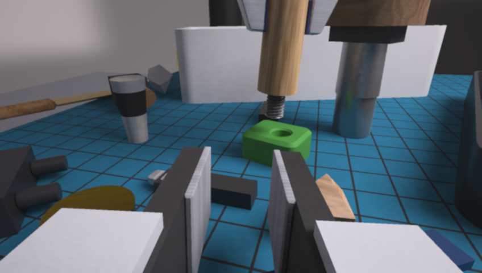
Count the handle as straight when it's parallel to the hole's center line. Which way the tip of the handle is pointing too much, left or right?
It points too much to the left.
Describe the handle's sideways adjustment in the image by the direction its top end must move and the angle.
Left, 3.9°
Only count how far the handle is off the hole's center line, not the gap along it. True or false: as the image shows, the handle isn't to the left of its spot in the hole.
False
